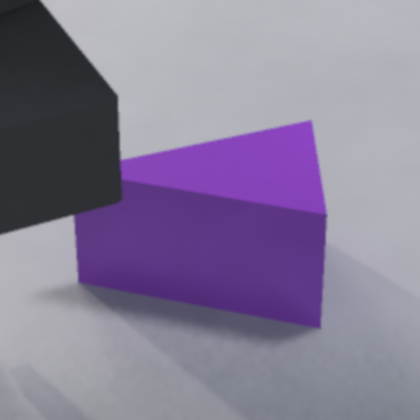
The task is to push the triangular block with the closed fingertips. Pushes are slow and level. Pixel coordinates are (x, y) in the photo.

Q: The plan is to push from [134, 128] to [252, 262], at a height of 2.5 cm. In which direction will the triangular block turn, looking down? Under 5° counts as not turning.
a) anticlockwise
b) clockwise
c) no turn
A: a
